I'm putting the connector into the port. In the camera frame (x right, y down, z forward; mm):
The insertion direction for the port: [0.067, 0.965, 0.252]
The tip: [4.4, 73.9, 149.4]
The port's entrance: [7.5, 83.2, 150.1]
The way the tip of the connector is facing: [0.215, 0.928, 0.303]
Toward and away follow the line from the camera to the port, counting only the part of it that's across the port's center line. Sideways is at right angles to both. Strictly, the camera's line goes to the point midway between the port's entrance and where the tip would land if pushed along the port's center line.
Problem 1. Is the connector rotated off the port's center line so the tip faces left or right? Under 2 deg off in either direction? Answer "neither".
Right
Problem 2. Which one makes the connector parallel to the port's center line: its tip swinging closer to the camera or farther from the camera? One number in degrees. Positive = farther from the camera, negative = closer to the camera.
-3
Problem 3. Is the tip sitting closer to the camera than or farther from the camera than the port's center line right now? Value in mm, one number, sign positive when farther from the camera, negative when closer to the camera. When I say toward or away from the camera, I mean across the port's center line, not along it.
1.7
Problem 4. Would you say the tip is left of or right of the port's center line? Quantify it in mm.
2.5 mm left
